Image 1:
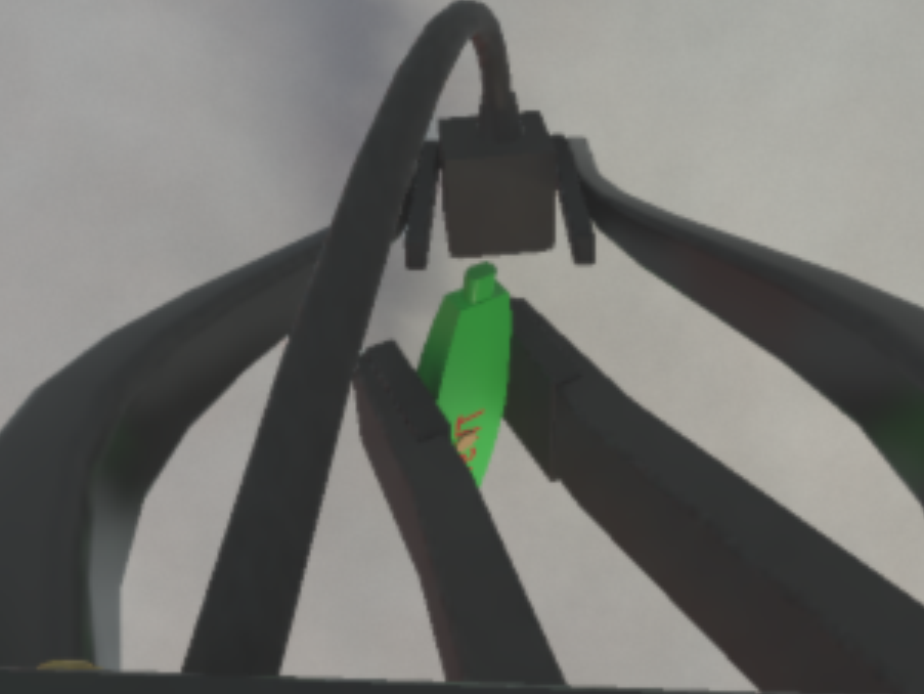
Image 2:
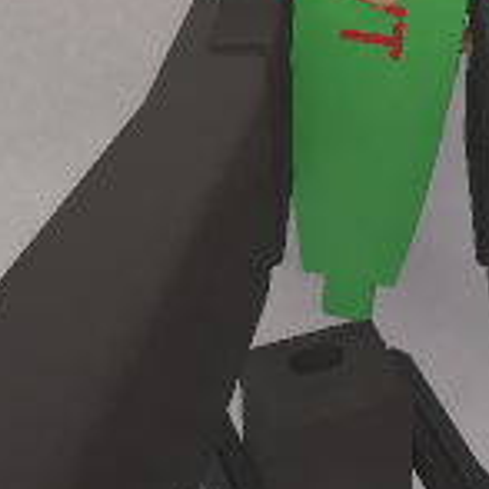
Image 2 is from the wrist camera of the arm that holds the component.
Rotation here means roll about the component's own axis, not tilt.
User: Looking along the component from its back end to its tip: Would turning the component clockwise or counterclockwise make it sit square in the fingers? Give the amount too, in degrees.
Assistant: counterclockwise, 8°
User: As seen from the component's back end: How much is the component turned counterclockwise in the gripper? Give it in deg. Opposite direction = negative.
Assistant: -8
